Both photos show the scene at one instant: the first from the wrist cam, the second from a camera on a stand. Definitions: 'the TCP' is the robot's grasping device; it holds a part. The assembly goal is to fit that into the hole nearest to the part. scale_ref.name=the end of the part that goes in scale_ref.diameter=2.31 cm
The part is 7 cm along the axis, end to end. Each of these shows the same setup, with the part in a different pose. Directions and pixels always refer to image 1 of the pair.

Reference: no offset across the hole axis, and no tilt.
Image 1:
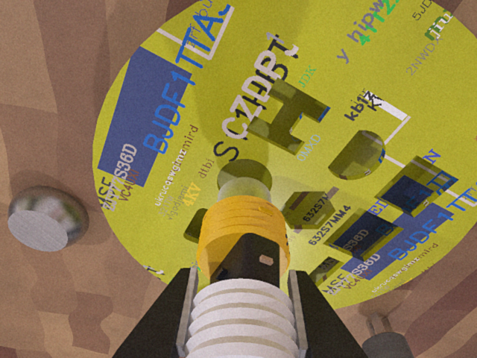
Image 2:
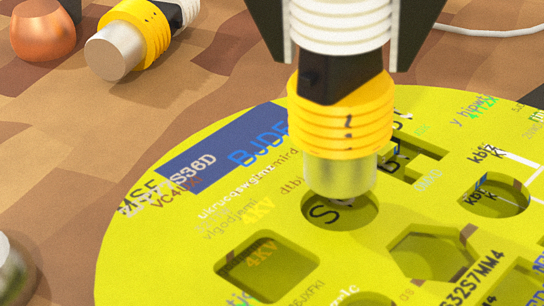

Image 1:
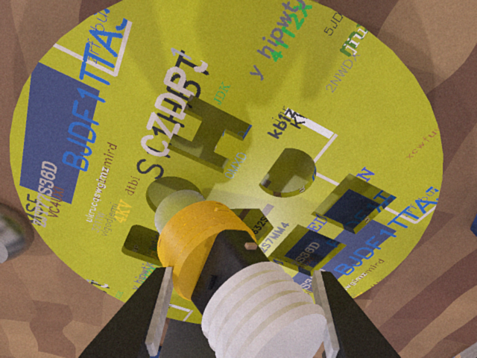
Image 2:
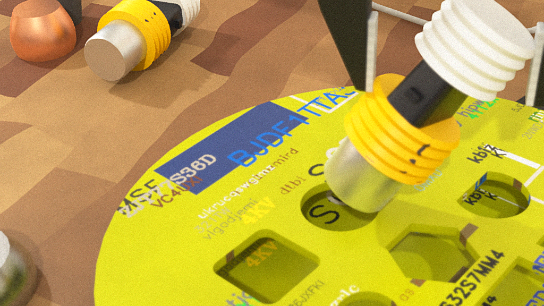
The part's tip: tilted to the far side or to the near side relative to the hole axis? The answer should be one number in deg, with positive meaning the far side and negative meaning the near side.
+18

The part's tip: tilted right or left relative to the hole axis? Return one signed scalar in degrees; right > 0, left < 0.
-28
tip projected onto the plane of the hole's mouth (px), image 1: x=184, y=200
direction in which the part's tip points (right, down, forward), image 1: [-0.52, -0.41, 0.75]
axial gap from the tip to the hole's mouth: 8.4 mm
